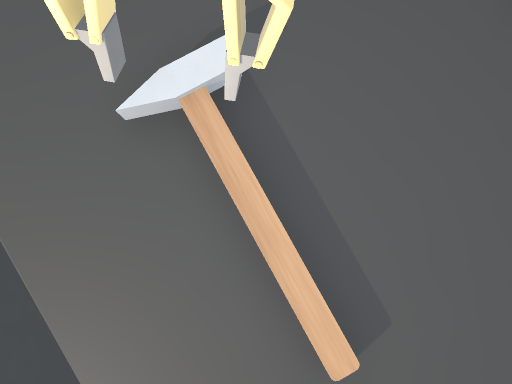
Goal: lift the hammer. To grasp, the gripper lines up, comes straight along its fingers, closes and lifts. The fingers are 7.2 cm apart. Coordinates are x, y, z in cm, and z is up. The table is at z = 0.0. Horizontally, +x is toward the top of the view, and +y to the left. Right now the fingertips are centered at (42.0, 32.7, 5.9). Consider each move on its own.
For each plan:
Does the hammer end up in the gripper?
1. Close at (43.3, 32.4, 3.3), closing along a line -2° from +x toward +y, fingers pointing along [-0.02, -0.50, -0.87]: No
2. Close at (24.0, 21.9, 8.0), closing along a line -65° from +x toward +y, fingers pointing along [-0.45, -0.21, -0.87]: No
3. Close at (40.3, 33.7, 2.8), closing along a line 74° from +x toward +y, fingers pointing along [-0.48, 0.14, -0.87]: No
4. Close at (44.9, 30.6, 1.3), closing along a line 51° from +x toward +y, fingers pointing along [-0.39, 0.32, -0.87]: Yes
